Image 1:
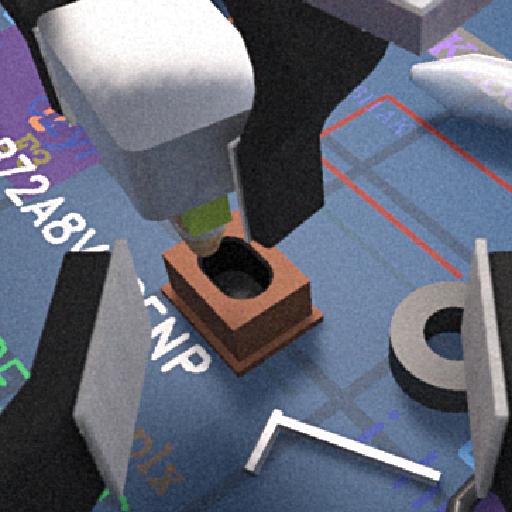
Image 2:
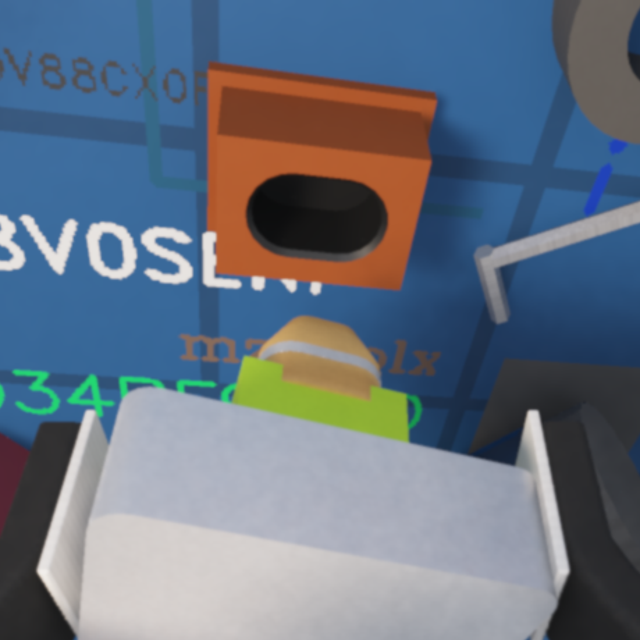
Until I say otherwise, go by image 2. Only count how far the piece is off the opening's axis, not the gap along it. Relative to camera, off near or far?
Far
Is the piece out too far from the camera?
Yes
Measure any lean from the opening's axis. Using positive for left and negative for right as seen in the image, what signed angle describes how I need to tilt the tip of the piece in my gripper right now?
3°
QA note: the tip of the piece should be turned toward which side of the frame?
Left
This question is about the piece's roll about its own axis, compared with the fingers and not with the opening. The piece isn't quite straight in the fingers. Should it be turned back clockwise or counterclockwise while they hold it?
It should be turned back counterclockwise, 18 degrees.
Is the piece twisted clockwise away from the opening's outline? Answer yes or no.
Yes
